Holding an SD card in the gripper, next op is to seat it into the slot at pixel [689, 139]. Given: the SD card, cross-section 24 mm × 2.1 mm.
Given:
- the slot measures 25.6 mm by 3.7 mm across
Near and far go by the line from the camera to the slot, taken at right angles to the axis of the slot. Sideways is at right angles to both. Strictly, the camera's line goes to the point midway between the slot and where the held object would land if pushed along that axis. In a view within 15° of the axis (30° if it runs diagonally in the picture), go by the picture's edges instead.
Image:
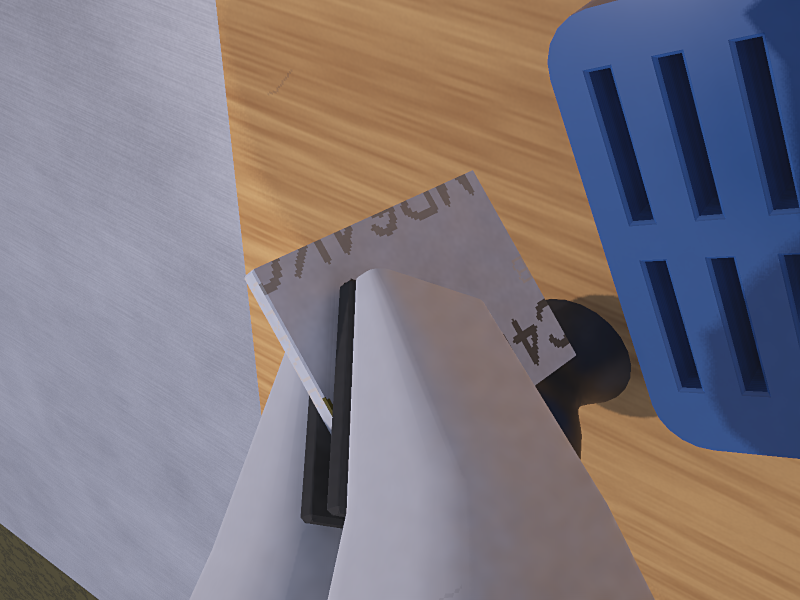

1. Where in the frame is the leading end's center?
(519, 265)
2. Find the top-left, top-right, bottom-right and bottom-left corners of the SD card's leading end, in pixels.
(463, 177), (473, 169), (577, 354), (564, 359)
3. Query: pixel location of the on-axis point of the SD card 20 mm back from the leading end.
(399, 335)
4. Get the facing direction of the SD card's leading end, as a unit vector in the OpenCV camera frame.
[0.69, -0.38, 0.62]
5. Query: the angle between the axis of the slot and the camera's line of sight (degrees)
31
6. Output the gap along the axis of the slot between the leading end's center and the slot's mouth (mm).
45.7
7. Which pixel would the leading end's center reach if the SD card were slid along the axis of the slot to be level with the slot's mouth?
(670, 109)
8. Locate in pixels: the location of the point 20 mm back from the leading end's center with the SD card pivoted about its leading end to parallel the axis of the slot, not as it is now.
(423, 364)
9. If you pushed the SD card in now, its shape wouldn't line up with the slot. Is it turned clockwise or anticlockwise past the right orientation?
It's turned anticlockwise past it.
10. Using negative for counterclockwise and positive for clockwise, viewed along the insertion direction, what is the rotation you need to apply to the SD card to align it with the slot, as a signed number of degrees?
+21°
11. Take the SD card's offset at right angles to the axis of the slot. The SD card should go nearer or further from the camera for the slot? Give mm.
Further, 1.6 mm.
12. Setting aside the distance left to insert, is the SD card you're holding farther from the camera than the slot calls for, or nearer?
Nearer
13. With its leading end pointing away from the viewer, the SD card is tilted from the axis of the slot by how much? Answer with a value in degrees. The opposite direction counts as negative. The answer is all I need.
1
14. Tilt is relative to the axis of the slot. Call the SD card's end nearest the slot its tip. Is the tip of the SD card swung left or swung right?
It's swung right.
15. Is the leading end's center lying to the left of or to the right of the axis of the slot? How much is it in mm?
5.0 mm left
